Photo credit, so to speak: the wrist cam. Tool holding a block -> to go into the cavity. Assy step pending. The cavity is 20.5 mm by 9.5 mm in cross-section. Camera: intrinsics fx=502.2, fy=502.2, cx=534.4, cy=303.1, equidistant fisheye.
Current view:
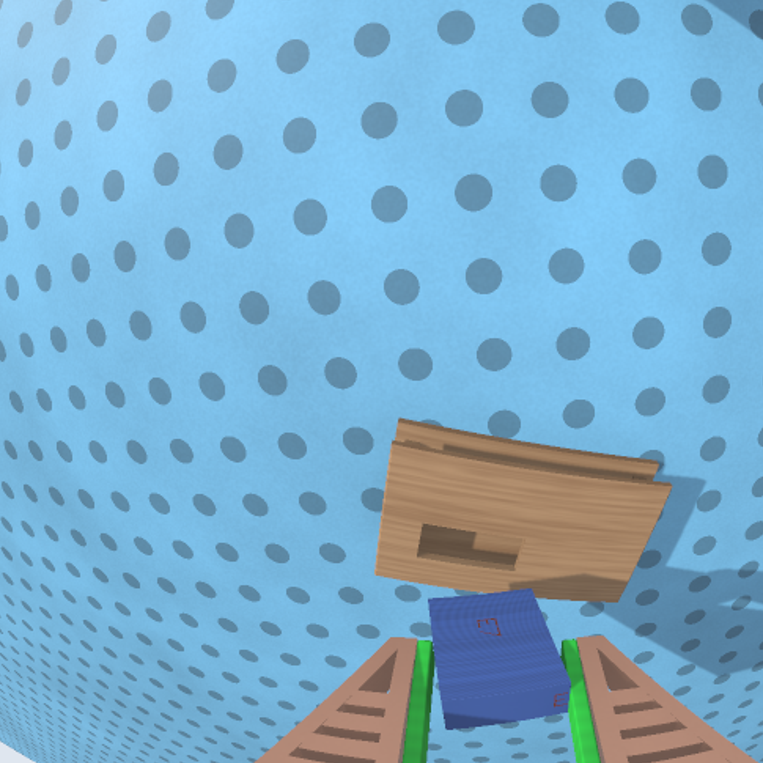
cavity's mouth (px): (470, 549)
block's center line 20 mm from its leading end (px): (501, 686)
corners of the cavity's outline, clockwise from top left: (422, 523), (526, 538), (515, 571), (416, 557)
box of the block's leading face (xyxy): [427, 587, 531, 629]
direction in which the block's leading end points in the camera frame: [-0.24, -0.12, 0.96]
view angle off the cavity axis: 42°
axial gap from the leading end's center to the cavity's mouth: 11.5 mm
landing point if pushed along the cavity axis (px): (479, 569)
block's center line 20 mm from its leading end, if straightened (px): (485, 696)
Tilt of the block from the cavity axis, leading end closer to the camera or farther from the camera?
farther
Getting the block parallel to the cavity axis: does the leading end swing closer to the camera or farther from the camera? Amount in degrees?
closer, 7°
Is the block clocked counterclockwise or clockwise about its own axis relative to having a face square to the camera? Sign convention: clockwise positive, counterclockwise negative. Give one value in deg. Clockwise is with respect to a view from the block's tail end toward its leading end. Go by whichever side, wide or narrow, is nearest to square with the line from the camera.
8
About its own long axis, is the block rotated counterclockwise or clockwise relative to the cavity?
counterclockwise
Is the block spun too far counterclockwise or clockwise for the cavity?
Counterclockwise
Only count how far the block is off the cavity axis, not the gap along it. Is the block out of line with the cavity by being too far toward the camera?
No
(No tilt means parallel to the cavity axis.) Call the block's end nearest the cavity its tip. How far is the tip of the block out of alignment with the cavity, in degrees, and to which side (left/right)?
7 degrees, left
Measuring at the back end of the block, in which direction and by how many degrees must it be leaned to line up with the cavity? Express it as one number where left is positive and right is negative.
+7°
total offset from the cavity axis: 6.2 mm
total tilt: 10°
